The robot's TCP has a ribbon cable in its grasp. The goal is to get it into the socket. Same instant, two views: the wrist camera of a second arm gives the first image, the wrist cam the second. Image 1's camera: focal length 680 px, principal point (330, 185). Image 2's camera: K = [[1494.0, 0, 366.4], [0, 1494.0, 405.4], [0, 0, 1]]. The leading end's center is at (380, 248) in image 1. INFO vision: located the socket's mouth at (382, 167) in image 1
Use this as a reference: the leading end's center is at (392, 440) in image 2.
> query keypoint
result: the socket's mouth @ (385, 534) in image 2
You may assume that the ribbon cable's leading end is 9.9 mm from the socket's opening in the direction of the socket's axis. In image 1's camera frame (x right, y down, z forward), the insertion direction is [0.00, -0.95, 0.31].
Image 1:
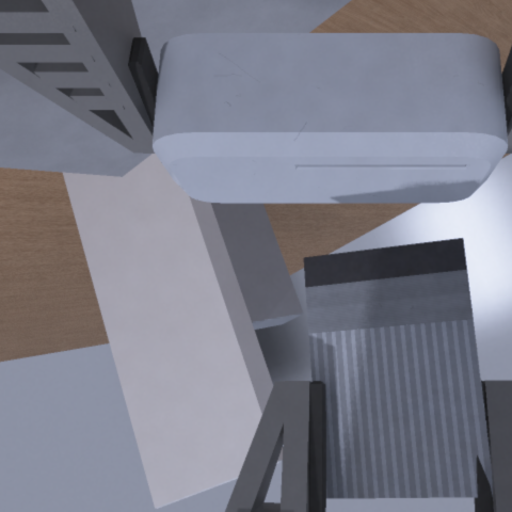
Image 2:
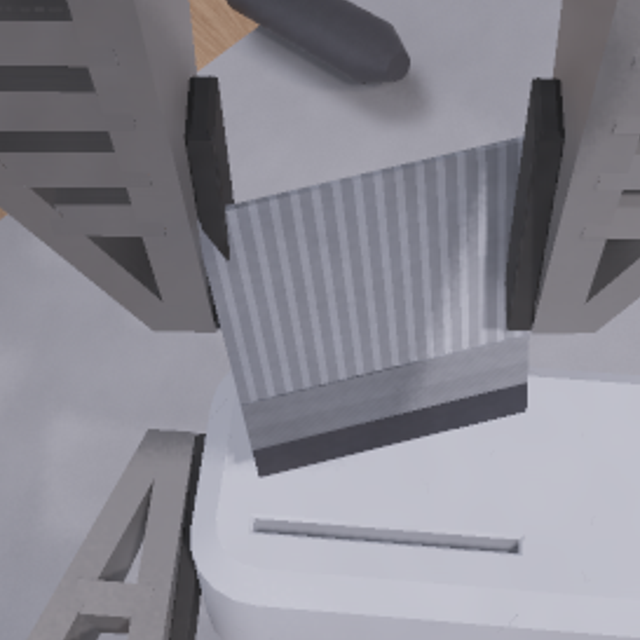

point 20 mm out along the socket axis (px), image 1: (386, 324)
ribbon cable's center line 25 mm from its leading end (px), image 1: (400, 453)
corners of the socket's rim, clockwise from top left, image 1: (297, 165), (467, 165), (465, 169), (297, 169)
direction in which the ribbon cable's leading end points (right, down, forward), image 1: [-0.08, -0.97, 0.24]
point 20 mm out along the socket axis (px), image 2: (388, 416)
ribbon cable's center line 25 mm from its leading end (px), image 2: (370, 229)
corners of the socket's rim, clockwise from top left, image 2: (254, 516), (519, 538), (519, 552), (252, 530)
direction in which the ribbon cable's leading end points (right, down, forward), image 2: [0.07, 0.55, 0.83]
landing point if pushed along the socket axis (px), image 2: (391, 496)
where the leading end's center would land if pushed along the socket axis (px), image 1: (379, 176)
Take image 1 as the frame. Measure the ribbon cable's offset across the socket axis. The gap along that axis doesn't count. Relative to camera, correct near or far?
Near
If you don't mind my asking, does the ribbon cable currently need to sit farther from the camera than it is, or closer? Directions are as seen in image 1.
closer
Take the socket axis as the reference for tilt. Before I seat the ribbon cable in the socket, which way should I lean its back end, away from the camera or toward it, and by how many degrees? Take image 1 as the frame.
Toward the camera, by 4.5 degrees.
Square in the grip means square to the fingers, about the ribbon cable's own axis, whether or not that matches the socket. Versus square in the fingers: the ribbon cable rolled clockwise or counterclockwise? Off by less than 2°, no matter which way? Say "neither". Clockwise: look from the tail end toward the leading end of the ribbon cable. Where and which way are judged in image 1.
counterclockwise
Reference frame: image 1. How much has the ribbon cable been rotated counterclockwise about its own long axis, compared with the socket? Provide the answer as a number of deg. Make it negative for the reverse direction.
19.3
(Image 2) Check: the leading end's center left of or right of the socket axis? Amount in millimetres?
0 mm
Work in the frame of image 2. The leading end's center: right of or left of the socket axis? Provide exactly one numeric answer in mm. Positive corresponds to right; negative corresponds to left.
0
